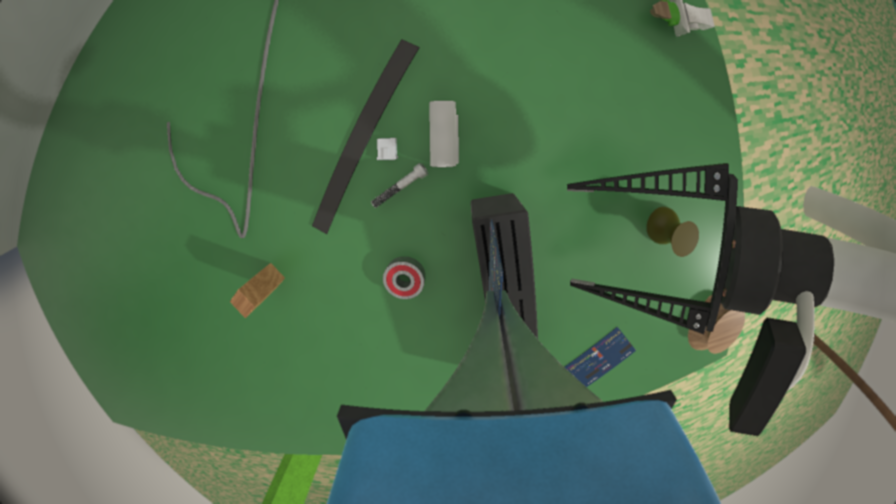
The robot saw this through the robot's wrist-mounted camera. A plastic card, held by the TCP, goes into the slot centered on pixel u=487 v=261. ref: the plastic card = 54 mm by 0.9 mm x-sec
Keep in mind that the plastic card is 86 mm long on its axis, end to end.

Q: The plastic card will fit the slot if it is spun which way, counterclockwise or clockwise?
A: counterclockwise
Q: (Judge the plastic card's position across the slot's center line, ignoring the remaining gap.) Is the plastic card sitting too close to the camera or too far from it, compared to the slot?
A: Too close
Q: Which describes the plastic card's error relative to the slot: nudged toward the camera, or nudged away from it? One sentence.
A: It's nudged toward the camera.
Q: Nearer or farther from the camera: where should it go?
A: farther
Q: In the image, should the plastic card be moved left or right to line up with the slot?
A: Left
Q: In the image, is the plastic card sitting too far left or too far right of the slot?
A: Right
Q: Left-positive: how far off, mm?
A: -2.4 mm
